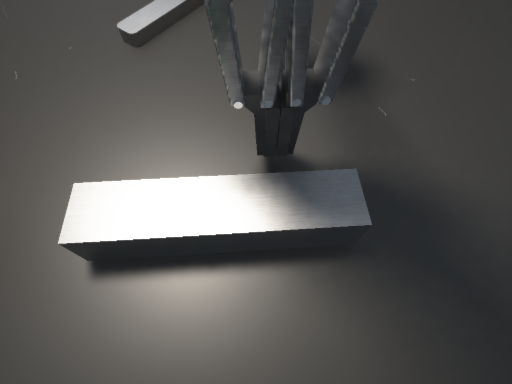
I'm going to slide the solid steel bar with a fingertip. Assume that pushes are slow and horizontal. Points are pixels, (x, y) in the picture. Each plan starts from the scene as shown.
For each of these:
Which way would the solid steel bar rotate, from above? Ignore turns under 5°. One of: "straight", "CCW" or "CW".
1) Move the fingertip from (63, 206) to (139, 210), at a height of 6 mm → straight
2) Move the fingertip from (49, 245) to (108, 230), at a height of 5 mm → straight
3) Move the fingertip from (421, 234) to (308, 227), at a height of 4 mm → straight
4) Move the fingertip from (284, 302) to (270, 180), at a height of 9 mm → CCW
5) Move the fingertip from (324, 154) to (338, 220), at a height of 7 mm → CW
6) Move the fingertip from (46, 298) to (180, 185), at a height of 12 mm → CW
